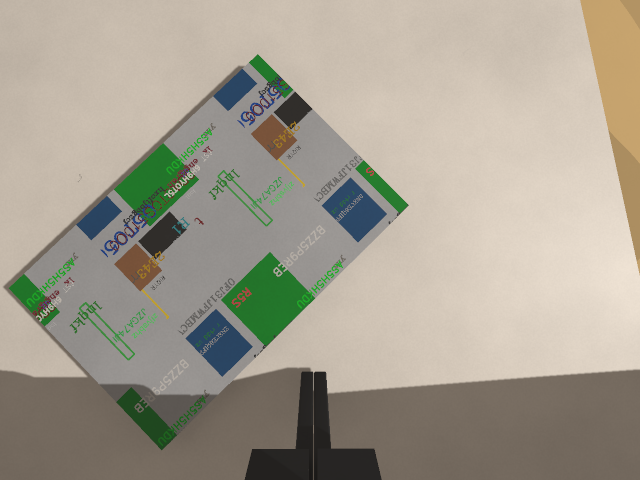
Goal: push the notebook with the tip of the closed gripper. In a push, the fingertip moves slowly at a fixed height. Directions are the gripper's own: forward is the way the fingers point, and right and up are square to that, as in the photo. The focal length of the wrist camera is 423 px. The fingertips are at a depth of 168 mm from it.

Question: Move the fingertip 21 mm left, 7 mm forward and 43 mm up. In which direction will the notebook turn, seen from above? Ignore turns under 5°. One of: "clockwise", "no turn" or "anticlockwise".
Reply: anticlockwise

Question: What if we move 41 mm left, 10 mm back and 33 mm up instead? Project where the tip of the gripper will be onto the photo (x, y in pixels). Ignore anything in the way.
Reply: (201, 317)

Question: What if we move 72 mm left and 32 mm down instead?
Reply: (134, 467)
